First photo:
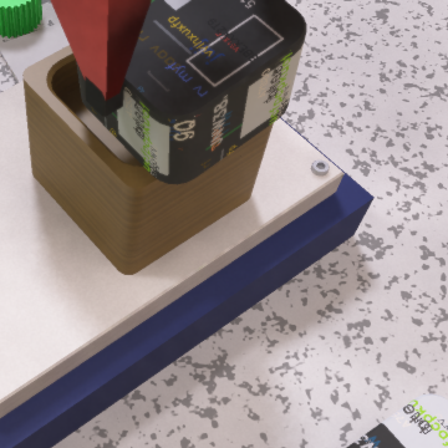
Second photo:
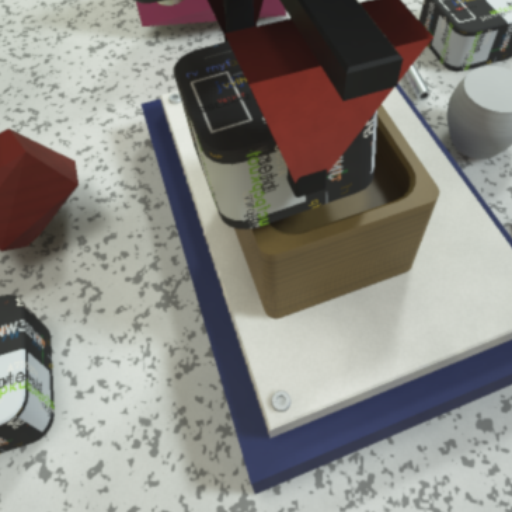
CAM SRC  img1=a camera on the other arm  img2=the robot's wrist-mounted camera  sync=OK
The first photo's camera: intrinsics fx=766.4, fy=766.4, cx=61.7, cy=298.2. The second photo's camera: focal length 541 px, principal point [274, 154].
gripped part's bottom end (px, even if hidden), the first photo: [182, 98]
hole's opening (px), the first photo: [149, 85]
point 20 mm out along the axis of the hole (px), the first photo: [155, 25]
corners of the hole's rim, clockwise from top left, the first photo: [39, 74], [160, 9], [263, 97], [137, 173]
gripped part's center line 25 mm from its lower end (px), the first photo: [186, 27]
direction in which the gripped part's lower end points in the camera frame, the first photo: [0.11, 0.40, 0.91]
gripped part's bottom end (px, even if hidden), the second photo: [279, 157]
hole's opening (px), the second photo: [318, 154]
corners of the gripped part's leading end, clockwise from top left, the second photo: [191, 133], [318, 94], [380, 184], [229, 236]
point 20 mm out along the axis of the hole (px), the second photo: [321, 104]
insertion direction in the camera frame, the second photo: [0.02, 0.62, 0.78]
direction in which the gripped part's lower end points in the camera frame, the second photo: [0.09, 0.70, 0.71]
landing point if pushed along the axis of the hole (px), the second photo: [279, 167]
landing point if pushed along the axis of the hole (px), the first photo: [180, 111]

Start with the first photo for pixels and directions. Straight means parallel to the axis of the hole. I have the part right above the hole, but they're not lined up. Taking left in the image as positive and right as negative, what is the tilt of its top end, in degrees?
4°

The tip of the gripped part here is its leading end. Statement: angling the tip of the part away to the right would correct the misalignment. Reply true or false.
false

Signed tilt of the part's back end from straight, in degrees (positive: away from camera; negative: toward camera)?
-6°

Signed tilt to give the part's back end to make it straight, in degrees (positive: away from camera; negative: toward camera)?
+6°

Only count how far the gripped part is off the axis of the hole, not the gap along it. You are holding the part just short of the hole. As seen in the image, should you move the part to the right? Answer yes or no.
No

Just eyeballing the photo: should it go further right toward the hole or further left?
It should go further left.

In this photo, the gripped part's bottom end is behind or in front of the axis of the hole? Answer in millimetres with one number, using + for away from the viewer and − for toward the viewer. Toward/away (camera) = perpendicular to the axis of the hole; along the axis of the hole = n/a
-8.0

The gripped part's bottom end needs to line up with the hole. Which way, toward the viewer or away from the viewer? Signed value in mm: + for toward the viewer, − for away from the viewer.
-8.0

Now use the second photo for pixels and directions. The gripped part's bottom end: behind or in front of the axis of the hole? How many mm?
in front, 5.1 mm
